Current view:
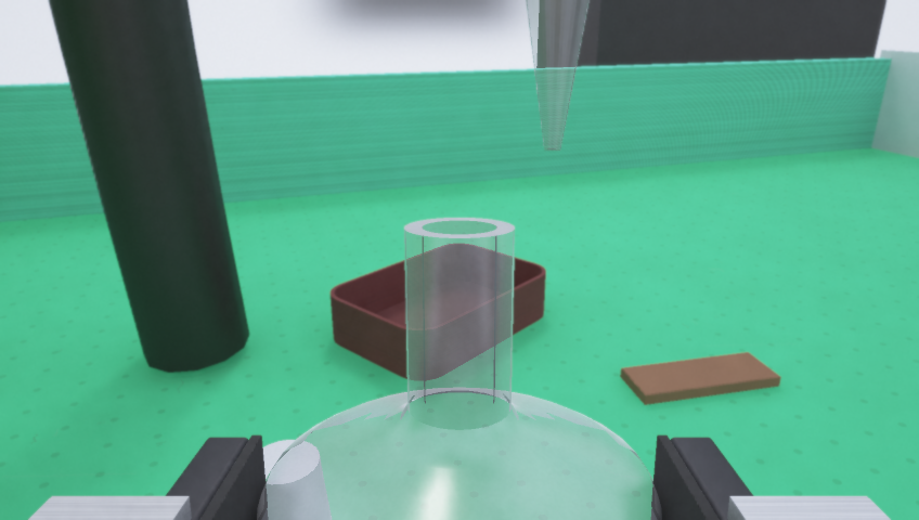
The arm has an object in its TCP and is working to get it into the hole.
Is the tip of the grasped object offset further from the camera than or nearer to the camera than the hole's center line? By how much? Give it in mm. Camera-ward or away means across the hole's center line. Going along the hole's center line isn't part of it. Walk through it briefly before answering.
Tip at [552, 149], hole at [459, 227]
Gap along the axis ≈ 11.9 mm
Pushed straight in, it lands at [549, 238]
Its miss has a component of 10.3 px nearer to the camera
Scale that way ≈ 1.37 px/mm
Offset = 10.3 / 1.37 = 7.5 mm
=> 7.5 mm nearer

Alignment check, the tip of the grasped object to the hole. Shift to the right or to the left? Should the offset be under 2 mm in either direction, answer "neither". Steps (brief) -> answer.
Tip at [552, 149], hole at [459, 227]
Gap along the axis ≈ 11.9 mm
Pushed straight in, it lands at [549, 238]
Its miss has a component of 89.9 px to the right
Scale that way ≈ 7.1 px/mm
Offset = 89.9 / 7.1 = 12.7 mm
=> left
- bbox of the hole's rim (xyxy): [421, 220, 497, 234]
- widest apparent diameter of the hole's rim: 75 px
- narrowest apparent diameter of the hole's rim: 14 px
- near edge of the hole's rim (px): [456, 234]
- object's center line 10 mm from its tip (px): [555, 70]
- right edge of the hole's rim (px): [497, 227]
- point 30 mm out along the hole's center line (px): [459, 11]
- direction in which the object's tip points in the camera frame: [0.00, 0.97, 0.23]
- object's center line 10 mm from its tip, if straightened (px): [555, 70]
